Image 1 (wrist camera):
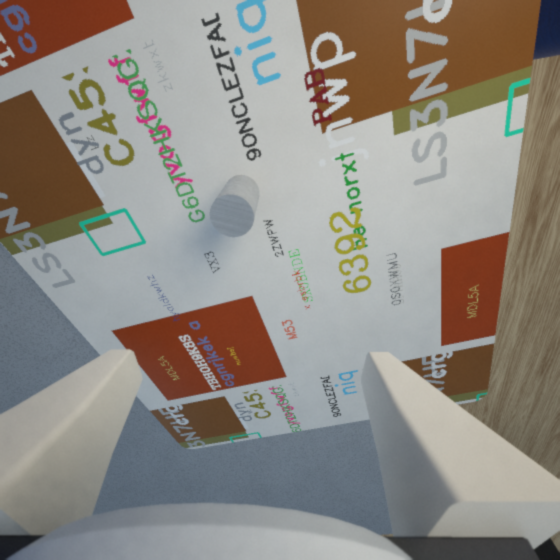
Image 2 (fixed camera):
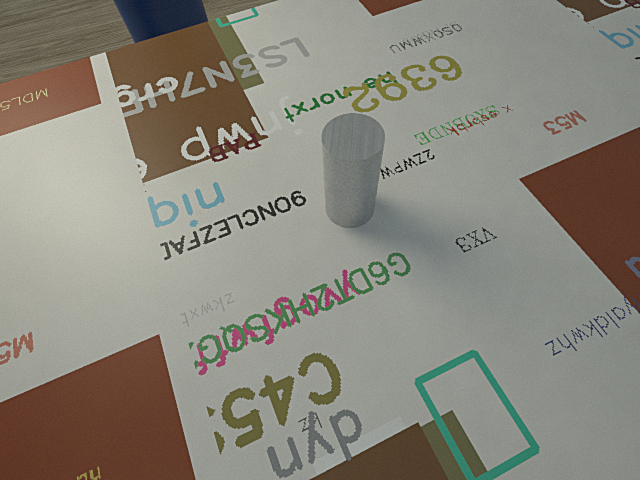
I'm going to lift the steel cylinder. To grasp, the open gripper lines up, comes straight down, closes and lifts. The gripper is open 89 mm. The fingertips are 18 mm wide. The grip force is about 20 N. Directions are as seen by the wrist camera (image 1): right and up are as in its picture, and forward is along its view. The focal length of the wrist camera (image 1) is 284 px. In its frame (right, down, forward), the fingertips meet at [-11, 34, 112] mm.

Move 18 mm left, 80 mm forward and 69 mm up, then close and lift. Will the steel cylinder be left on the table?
No.

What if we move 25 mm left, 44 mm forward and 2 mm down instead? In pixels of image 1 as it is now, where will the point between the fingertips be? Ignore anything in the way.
[213, 345]

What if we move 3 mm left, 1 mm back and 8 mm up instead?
[242, 346]

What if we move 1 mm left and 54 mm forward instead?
[259, 337]

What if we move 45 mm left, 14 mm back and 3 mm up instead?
[116, 369]
